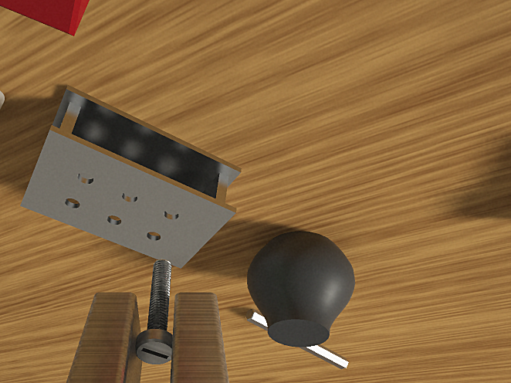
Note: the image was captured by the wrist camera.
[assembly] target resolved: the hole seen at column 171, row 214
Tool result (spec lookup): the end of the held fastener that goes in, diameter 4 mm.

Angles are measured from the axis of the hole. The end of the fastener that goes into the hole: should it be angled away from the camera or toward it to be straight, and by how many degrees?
Toward the camera, 15°
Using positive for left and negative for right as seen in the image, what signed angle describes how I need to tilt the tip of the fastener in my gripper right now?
-4°
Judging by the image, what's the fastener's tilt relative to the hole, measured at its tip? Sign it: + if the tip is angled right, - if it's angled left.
-4°
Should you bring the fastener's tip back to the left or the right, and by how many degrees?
The right, 4°
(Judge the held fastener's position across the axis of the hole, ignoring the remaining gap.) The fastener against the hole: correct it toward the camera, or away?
away
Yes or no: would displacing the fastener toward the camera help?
No
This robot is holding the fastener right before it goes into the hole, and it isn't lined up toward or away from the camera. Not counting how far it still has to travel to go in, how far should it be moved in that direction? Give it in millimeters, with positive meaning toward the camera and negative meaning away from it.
-20 mm
